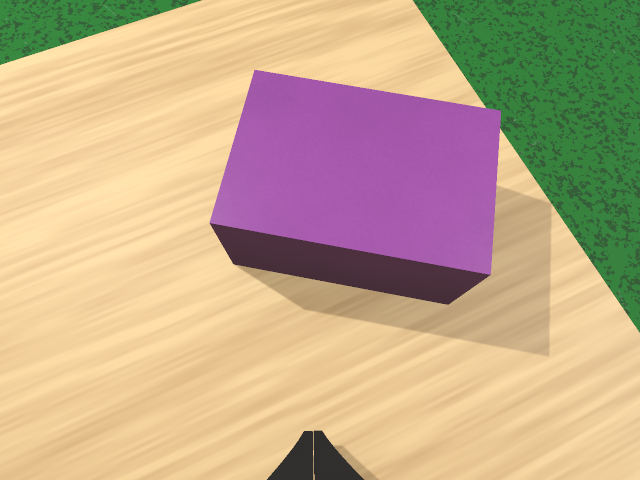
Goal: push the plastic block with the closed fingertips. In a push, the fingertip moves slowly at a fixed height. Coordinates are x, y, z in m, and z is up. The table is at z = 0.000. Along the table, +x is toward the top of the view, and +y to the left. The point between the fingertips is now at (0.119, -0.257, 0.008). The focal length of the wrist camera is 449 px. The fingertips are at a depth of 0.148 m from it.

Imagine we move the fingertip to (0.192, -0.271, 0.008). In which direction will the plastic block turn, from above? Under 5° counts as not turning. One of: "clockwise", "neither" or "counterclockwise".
neither

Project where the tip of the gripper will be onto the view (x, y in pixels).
(350, 237)

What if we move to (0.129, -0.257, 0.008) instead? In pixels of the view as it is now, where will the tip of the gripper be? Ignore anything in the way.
(313, 410)

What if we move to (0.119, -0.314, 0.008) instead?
(484, 443)
